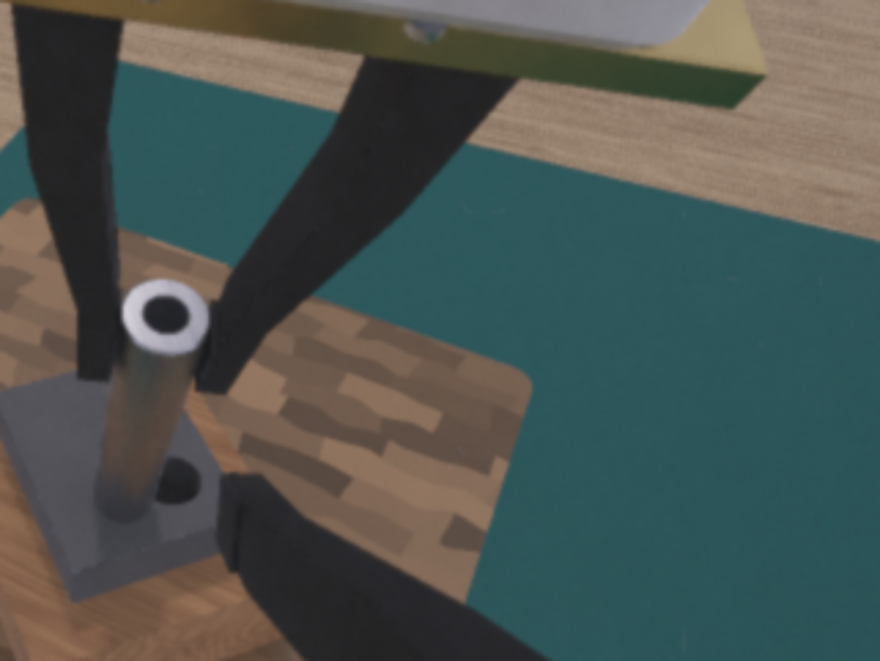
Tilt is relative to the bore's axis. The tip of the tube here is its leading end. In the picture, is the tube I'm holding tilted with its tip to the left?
Yes

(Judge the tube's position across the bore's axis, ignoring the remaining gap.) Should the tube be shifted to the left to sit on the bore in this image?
No

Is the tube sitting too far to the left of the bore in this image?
Yes

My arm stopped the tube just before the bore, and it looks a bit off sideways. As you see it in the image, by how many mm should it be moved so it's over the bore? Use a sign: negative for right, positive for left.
-15 mm

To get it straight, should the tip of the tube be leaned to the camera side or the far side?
Lean it 11° to the camera side.

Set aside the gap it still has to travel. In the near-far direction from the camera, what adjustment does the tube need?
Move it farther from the camera.

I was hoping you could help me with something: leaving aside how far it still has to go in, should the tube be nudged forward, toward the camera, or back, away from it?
back

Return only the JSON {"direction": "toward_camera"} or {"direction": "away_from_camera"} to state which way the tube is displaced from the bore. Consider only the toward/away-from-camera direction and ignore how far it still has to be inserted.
{"direction": "toward_camera"}
